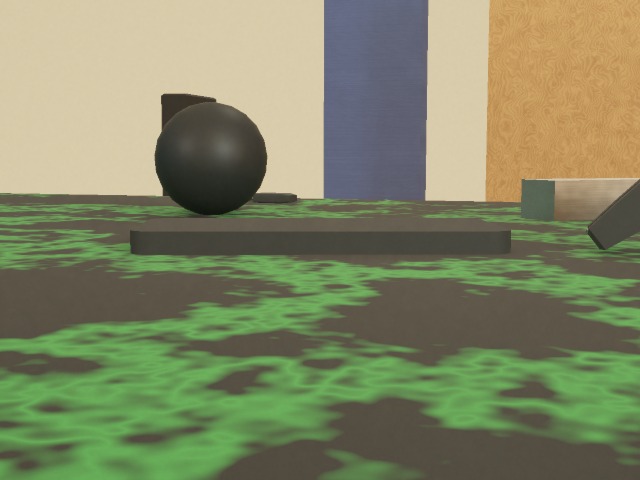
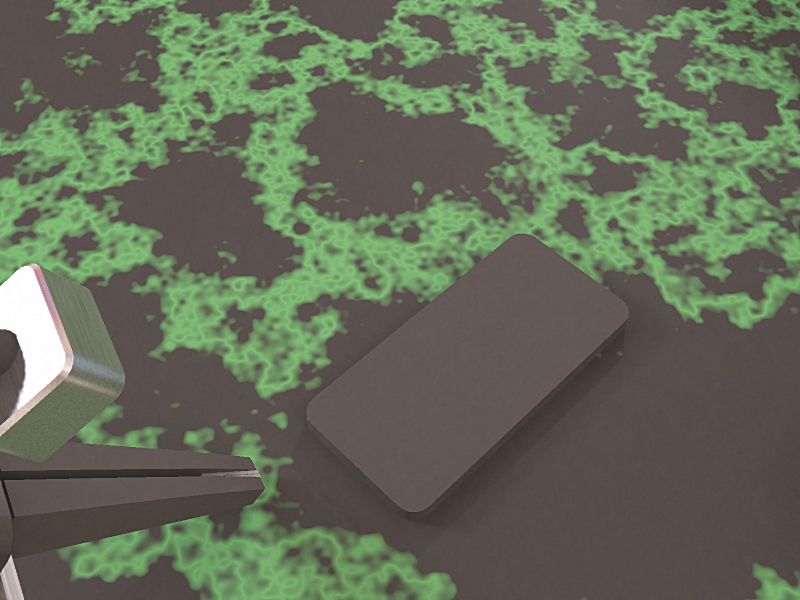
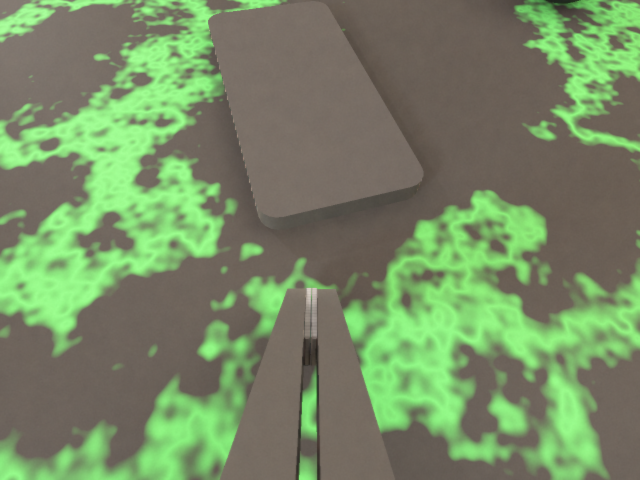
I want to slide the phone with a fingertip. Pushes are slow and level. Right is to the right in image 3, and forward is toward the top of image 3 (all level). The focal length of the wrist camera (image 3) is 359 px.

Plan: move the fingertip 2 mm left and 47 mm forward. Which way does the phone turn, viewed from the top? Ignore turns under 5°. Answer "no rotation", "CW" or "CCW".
no rotation
